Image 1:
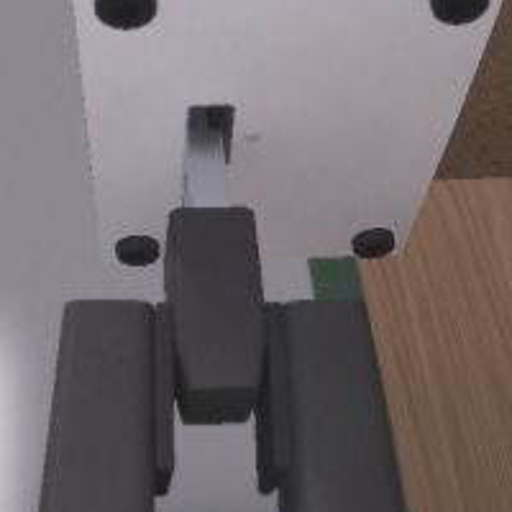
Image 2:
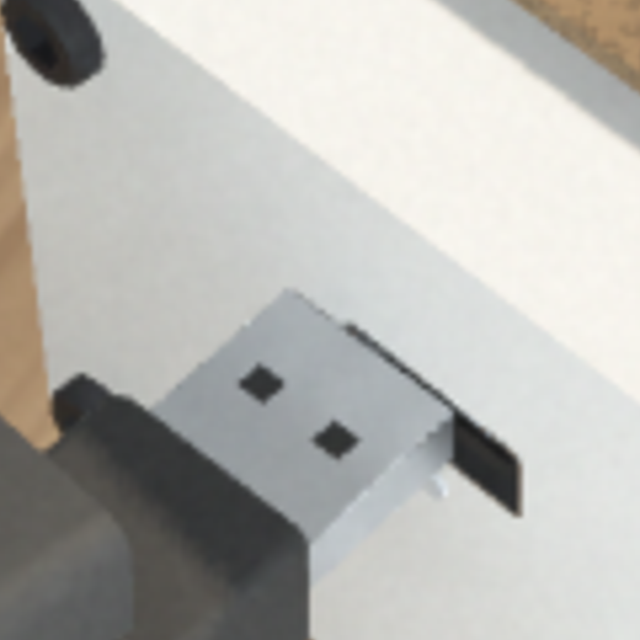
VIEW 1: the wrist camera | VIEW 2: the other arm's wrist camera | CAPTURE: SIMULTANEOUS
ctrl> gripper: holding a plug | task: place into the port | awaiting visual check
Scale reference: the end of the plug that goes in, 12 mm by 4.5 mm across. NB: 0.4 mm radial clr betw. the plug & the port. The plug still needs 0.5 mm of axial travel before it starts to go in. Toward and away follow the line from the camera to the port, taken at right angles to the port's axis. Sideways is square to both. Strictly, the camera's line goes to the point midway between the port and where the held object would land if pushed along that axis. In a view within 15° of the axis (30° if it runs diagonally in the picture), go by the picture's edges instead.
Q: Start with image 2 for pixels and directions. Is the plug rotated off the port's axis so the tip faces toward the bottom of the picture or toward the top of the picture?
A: up
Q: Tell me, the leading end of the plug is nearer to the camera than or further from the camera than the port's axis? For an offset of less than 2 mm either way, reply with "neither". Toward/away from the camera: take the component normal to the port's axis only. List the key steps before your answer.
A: Image 2: tip at (372, 370), port at (432, 418)
Image 1: tip at (200, 157), port at (209, 136)
Let g be the gap along the axis, d the offset away from image 2's camera, and s the offset downward in image 2
s ≈ -4.0 mm
In image 2 it looks 0.9 mm out along the axis: 0.91 g + 0.42 d = 0.9
In image 1 it looks -1.3 mm across the axis (right is positive): 0.84 d + 0.55 s = -1.3
Solving: g = 0.5 mm, d = 1.1 mm
So: neither
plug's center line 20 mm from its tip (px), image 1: (211, 295)
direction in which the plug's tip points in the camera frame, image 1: [-0.01, -0.78, 0.62]
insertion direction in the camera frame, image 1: [0.01, -0.81, 0.58]
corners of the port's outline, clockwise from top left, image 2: (347, 321), (518, 457), (518, 516), (350, 381)
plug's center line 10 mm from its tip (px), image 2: (242, 487)
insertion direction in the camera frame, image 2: [0.71, -0.55, 0.44]
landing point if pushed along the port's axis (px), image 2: (379, 365)
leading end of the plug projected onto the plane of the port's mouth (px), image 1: (199, 154)
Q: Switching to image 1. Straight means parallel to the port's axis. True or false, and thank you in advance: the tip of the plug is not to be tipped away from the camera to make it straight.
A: True
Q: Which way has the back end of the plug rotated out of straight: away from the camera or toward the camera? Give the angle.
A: Toward the camera, 3°
